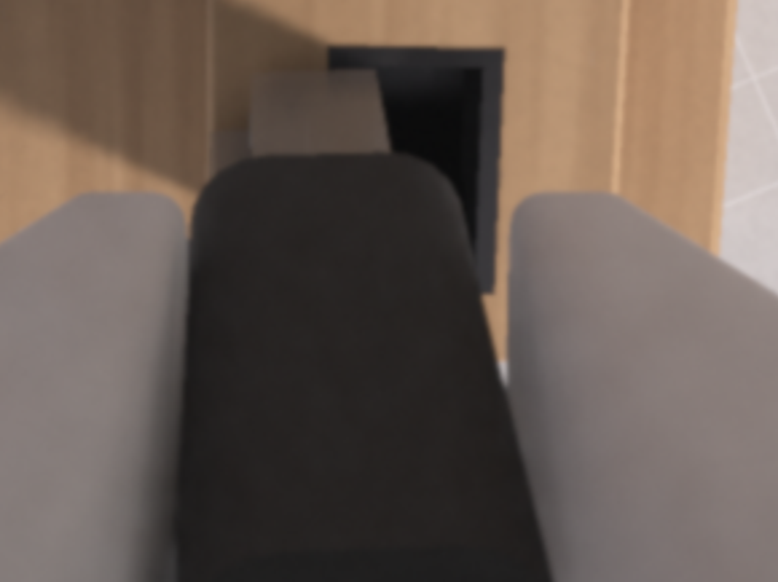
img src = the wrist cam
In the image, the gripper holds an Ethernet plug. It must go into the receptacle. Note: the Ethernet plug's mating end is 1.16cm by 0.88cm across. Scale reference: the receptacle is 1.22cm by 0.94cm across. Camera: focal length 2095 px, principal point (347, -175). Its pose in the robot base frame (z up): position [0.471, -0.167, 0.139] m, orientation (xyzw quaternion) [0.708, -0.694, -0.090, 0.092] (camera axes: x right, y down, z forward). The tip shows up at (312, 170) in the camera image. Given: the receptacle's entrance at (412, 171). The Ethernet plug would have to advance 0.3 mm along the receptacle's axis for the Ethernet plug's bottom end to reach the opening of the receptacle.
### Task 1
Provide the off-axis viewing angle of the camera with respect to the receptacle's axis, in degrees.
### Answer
24°
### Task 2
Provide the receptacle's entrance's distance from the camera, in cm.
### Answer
11.5 cm
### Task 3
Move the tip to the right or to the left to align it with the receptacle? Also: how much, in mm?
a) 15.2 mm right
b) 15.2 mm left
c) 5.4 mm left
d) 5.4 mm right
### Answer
d
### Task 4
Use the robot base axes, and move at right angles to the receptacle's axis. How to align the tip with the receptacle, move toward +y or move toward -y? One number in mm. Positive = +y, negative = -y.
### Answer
-5.4
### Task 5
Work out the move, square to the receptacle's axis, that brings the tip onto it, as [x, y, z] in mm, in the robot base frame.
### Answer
[-0.1, -5.4, 0.0]
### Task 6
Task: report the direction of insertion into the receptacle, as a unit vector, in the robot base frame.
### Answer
[0.00, 0.00, -1.00]
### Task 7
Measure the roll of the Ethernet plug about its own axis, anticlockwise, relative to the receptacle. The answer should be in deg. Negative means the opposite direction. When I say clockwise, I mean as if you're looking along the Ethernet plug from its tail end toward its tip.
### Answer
1
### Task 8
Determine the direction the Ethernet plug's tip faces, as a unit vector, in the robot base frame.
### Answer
[0.00, 0.06, -1.00]
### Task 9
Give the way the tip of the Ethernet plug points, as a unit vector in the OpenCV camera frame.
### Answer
[-0.06, -0.26, 0.96]
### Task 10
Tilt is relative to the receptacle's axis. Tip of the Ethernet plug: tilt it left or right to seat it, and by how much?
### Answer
Right by 3°
